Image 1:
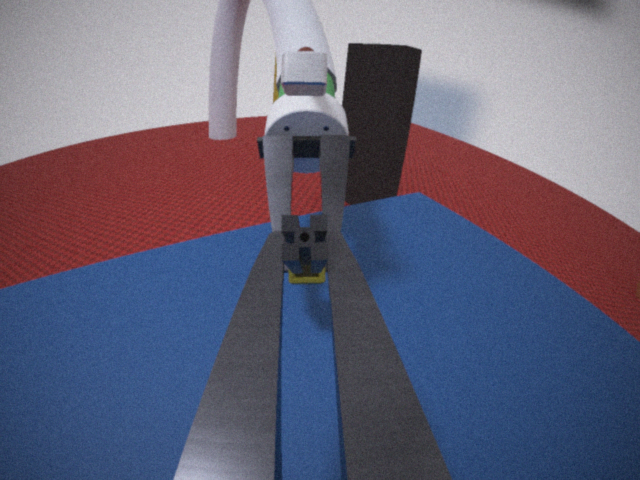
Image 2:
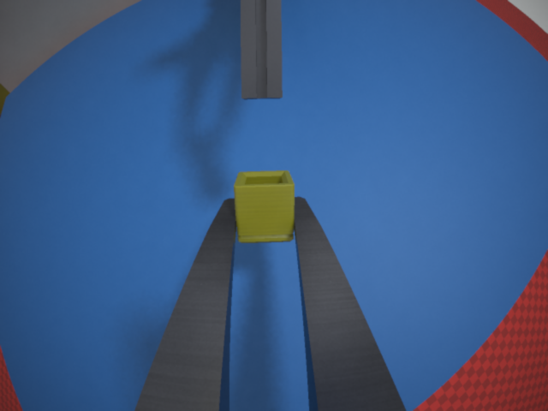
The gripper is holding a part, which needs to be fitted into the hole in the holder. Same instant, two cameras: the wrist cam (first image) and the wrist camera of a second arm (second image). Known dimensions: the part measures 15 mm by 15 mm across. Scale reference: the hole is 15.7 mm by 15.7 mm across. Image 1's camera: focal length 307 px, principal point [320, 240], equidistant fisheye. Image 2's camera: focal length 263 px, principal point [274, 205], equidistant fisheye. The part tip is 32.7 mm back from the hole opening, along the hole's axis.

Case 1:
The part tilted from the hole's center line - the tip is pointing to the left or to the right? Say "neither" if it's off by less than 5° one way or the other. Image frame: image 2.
neither
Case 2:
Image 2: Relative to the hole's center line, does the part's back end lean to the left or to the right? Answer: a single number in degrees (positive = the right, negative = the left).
0.2
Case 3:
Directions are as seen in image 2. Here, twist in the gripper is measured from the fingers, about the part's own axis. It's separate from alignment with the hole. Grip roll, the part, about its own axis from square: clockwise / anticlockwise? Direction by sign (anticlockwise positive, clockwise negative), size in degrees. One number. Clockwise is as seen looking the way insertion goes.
0.0
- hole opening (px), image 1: [306, 264]
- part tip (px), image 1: [306, 259]
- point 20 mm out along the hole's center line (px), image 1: [306, 261]
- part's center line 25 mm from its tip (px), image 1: [305, 252]
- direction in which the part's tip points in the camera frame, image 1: [-0.03, 0.17, 0.98]
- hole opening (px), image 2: [263, 177]
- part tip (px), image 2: [262, 98]
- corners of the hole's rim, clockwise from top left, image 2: [246, 173], [281, 172], [283, 182], [244, 183]
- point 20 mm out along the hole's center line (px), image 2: [262, 129]
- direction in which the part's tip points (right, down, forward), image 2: [0.01, 0.93, 0.36]
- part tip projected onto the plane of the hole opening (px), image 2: [263, 177]
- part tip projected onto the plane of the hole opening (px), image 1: [306, 264]
